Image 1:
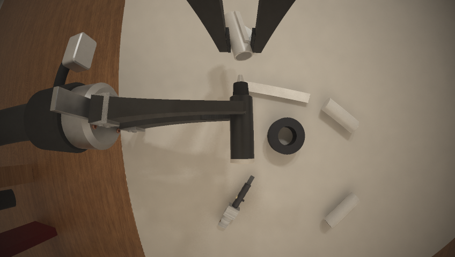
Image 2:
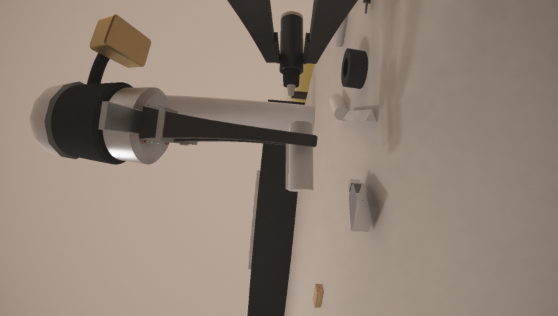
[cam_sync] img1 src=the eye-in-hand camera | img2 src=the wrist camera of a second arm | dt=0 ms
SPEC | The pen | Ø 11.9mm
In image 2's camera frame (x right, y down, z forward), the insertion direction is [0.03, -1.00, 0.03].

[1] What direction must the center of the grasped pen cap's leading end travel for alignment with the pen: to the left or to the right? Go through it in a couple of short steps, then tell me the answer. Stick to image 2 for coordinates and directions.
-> Leading end at [300, 125], pen at [291, 95]
Gap along the axis ≈ 19.8 mm
Pushed straight on, it lands at [301, 96]
Its miss has a component of 10.1 px to the right
Scale that way ≈ 1.47 px/mm
Offset = 10.1 / 1.47 = 6.9 mm
Answer: left
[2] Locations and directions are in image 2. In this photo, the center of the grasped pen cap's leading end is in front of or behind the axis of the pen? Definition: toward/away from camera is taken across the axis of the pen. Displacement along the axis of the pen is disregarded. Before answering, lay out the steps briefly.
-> Image 2: leading end at [300, 125], pen at [291, 95]
Image 1: leading end at [243, 56], pen at [240, 75]
Let g be the gap along the axis, d the offset away from image 2's camera, and s the offset to the right in image 2
s ≈ 6.9 mm
In image 2 it looks 19.9 mm out along the axis: 0.96 g + 0.29 d - 0.01 s = 19.9
In image 1 it looks 3.4 mm across the axis (right is positive): 1.0 d - 0.03 s = 3.4
Solving: g = 19.7 mm, d = 3.6 mm
Answer: behind
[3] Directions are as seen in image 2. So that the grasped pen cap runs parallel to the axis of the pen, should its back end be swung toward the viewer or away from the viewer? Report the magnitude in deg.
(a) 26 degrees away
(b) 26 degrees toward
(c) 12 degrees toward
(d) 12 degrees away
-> d
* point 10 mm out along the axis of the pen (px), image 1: [239, 63]
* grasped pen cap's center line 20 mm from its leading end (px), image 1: [237, 37]
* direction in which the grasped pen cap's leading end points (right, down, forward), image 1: [0.22, 0.97, -0.14]
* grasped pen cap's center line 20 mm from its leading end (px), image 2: [301, 153]
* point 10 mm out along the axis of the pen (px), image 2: [290, 109]
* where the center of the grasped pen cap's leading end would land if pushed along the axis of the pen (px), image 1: [244, 78]
